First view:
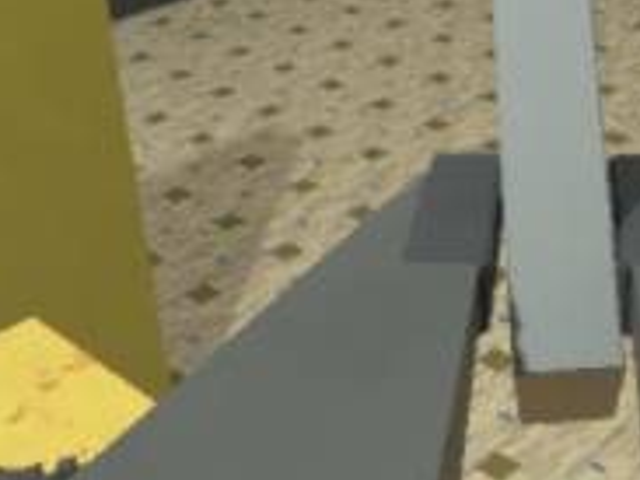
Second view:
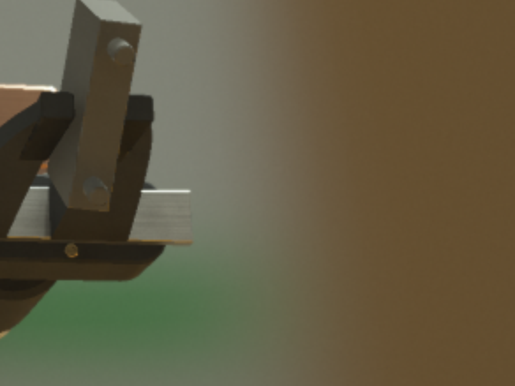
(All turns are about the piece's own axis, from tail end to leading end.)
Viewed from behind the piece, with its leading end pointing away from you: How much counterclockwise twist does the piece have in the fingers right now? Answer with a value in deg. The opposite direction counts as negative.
4.6

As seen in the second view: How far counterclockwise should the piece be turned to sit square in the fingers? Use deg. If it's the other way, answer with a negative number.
4.6

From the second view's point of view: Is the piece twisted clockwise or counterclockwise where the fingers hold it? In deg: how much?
4.6° clockwise

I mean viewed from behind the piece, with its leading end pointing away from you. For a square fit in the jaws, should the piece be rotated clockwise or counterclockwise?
clockwise

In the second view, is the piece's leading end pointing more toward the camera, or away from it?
toward
